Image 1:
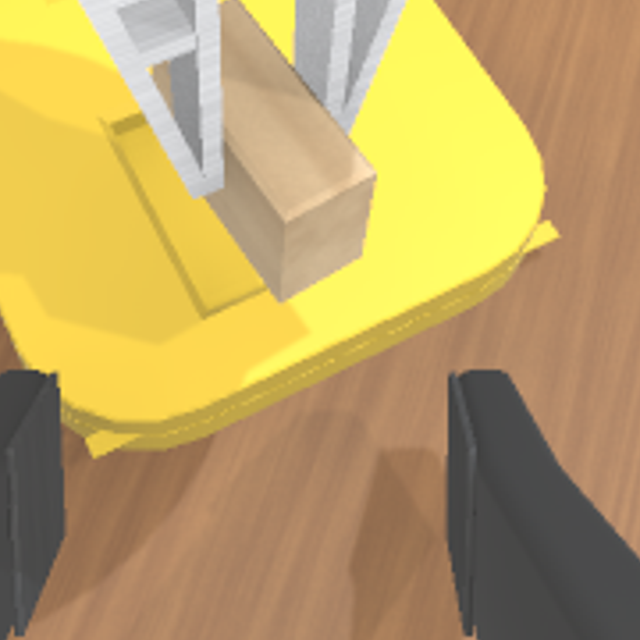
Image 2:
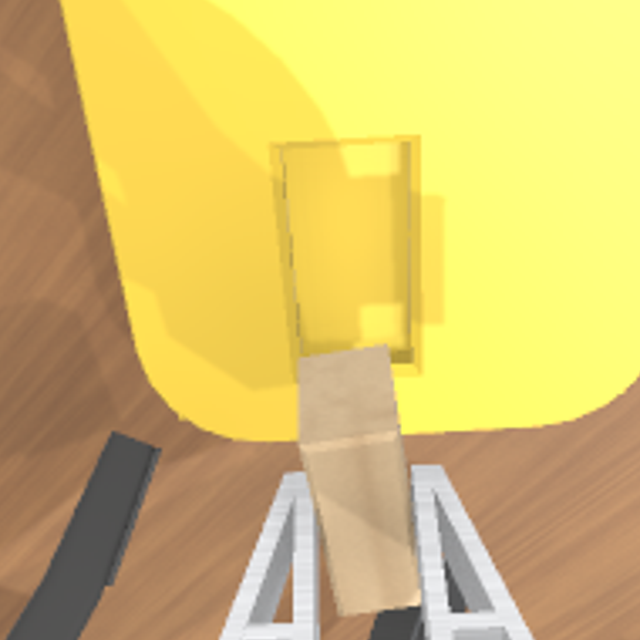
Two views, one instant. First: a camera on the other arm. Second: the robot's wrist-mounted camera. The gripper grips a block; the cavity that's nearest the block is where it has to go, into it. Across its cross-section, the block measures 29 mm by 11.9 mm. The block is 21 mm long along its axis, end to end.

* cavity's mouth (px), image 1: [210, 185]
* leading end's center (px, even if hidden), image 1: [256, 195]
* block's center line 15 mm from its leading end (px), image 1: [258, 128]
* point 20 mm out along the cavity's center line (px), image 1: [206, 106]
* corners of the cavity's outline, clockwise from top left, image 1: [108, 118], [213, 77], [319, 256], [207, 306]
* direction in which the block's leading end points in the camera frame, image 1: [-0.08, 0.55, 0.83]
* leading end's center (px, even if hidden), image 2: [359, 437]
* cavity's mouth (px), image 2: [351, 269]
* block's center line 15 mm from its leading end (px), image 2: [364, 504]
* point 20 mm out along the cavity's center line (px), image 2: [355, 341]
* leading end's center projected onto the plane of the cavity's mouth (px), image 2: [355, 360]
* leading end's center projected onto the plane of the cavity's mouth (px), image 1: [255, 269]

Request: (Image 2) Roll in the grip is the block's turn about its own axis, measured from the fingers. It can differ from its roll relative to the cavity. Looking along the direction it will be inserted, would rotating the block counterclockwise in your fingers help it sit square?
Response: No

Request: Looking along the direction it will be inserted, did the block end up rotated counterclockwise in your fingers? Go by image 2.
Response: Yes

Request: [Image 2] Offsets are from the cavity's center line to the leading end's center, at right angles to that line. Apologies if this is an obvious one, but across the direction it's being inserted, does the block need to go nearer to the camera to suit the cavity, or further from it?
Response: nearer

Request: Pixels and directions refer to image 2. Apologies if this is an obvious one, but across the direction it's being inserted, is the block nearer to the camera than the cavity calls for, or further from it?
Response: further

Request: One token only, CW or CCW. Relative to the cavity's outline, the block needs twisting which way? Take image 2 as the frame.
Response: CW

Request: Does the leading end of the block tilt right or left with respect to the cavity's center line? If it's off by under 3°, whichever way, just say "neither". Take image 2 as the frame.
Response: neither
